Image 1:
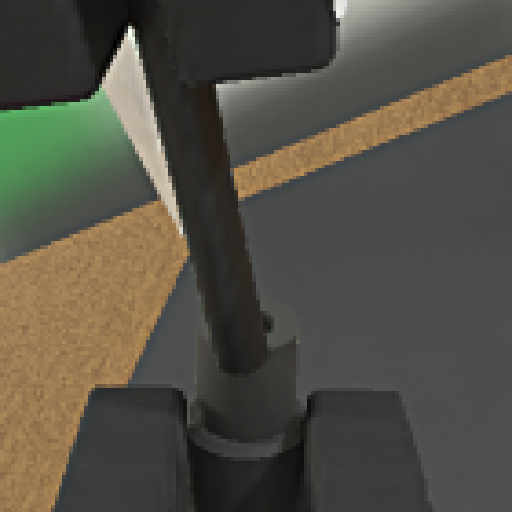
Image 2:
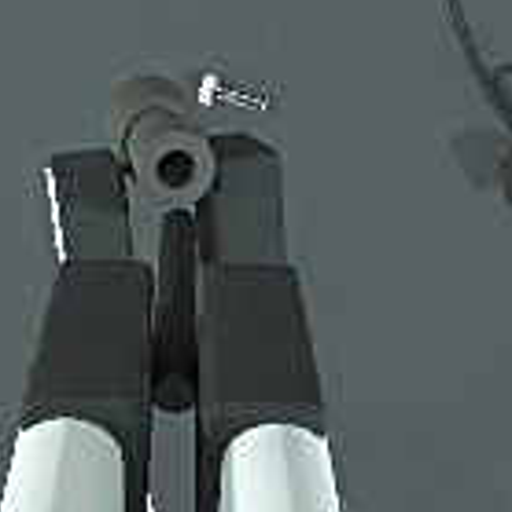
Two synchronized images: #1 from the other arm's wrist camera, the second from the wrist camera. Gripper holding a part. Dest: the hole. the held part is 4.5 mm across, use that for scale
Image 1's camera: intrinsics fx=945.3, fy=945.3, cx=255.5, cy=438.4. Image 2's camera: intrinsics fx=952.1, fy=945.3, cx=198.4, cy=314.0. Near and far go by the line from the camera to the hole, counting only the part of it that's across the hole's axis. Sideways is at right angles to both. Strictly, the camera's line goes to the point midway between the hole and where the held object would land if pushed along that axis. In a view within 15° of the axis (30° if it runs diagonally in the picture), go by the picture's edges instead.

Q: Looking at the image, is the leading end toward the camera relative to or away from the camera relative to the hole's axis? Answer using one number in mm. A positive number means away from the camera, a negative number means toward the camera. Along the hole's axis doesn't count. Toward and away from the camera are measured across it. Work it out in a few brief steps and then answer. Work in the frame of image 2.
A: Image 2: leading end at (179, 223), hole at (176, 169)
Image 1: leading end at (243, 360), hole at (247, 322)
Let g be the gap along the axis, d the offset away from image 2's camera, and s the offset to the right in image 2
s ≈ -2.7 mm
In image 2 it looks 5.9 mm out along the axis: 0.35 g + 0.94 d + 0.03 s = 5.9
In image 1 it looks -3.2 mm out along the axis: 0.84 g - 0.5 d + 0.19 s = -3.2
Solving: g = 0.5 mm, d = 6.2 mm
Answer: 6.2
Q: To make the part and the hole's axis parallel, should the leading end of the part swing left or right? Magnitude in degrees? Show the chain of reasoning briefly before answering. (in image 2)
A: Leading end at (179, 223)
30 mm back along its center line: (175, 360)
If it were straight, that would be at (232, 337)
The difference has a component of 61.8 px left
At about 10.51 px/mm, that's 61.8 / 10.51 = 5.9 mm
Its rear end leans asin(5.9 / 30) = 11° that way, so its leading end points right
Answer: Left, 11°
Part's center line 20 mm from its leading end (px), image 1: (193, 137)
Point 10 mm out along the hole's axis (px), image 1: (249, 219)
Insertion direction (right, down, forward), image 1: [-0.02, 0.77, 0.64]
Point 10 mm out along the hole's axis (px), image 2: (191, 197)
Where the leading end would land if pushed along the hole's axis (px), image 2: (178, 222)
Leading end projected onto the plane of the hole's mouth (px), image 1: (243, 365)
